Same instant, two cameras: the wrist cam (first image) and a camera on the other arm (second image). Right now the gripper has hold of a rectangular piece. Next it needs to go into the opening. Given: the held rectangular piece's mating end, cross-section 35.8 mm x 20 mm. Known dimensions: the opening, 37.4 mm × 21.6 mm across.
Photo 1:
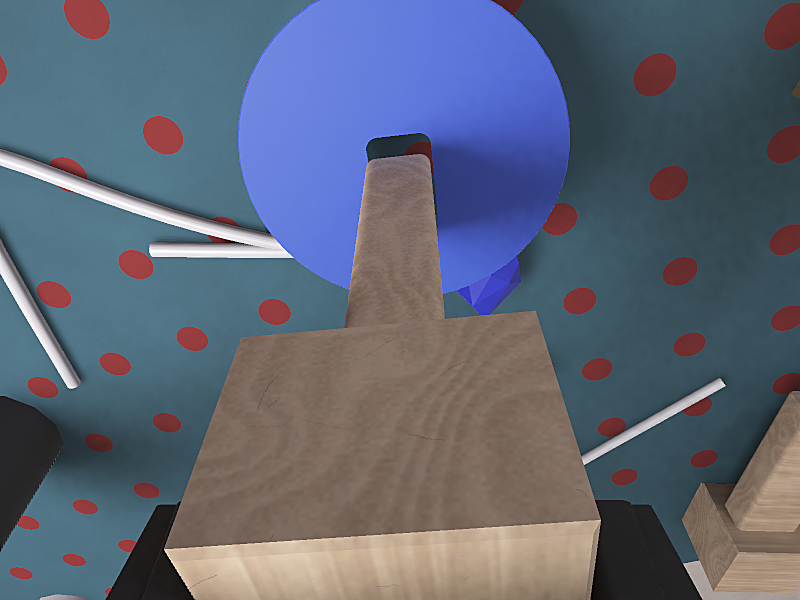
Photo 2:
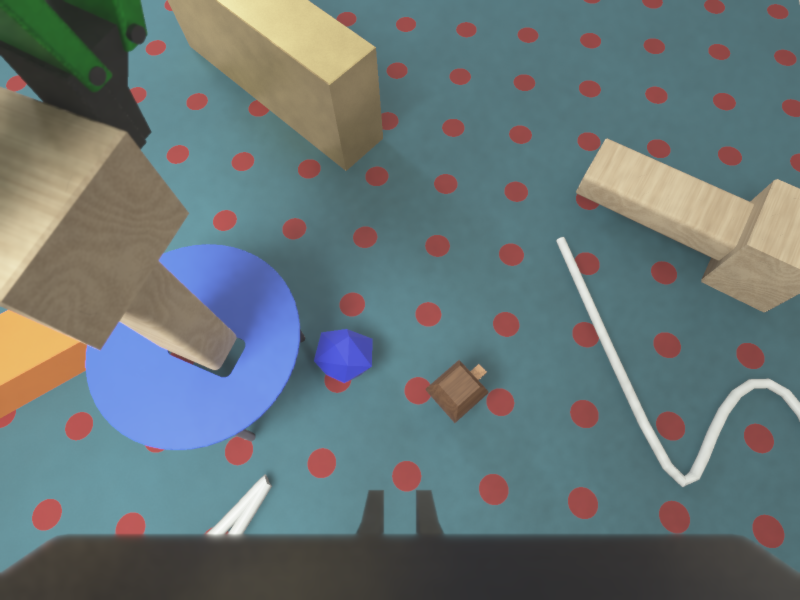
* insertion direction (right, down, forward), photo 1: [0.00, -0.58, 0.81]
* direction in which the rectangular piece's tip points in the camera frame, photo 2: [0.02, 0.37, 0.93]
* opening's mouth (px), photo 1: (403, 188)

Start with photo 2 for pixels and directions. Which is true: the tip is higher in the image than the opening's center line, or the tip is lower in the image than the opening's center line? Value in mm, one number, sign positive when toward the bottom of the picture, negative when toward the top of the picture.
0
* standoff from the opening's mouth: 14 mm
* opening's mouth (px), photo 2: (206, 347)

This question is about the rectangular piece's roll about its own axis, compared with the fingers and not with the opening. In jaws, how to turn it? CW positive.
+7°

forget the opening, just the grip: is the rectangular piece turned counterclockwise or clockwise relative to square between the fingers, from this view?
counterclockwise
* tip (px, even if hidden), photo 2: (197, 340)
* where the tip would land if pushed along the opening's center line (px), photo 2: (207, 347)
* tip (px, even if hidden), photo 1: (403, 208)
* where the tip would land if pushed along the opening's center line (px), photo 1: (403, 190)
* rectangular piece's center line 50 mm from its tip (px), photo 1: (403, 293)
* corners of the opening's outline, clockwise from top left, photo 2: (186, 315), (248, 341), (227, 380), (164, 352)
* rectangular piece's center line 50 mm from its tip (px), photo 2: (149, 303)

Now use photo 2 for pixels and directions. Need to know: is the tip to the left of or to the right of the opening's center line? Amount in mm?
right, 1 mm

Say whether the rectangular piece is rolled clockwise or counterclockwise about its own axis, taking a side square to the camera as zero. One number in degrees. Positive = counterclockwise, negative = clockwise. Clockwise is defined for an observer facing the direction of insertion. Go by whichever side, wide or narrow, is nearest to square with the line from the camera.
+13
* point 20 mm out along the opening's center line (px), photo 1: (403, 214)

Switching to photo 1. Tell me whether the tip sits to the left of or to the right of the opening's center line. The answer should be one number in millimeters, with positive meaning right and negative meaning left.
0
